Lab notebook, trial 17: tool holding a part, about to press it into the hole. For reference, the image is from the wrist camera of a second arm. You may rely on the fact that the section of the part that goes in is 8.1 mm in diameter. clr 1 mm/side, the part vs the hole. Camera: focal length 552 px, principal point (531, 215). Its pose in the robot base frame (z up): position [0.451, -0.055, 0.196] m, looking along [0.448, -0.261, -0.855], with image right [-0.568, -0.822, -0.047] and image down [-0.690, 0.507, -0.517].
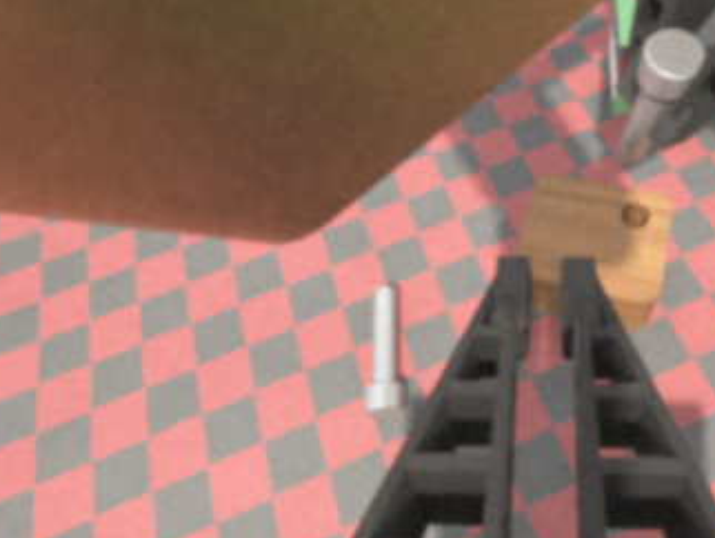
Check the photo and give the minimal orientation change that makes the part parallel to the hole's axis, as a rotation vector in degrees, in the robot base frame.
[1, 11, 0]
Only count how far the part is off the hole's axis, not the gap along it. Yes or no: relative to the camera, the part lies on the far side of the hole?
No
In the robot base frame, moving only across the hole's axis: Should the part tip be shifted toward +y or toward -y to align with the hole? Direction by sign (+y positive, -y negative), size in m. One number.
-0.0074
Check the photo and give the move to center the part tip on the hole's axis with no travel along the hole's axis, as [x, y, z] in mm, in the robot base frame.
[-1.0, -7.4, 0.0]
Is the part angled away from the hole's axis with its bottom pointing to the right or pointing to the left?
left
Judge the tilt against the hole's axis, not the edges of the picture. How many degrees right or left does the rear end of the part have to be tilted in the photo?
8° left.
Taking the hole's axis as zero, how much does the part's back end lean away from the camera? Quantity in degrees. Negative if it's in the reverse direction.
-8
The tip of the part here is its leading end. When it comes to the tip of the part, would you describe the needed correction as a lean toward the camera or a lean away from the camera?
Toward
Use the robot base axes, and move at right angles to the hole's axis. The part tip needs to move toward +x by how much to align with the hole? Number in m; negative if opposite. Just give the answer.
-0.0010
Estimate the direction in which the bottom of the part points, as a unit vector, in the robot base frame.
[0.20, -0.01, -0.98]
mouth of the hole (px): (635, 215)
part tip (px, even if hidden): (629, 152)
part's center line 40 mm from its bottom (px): (669, 65)
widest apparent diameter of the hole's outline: 29 px
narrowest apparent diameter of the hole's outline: 24 px
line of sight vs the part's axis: 31°
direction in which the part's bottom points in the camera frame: [-0.05, 0.36, 0.93]
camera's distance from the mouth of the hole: 19.7 cm
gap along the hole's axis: 0.0406 m
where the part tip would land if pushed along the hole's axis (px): (617, 224)
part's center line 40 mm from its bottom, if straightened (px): (648, 42)
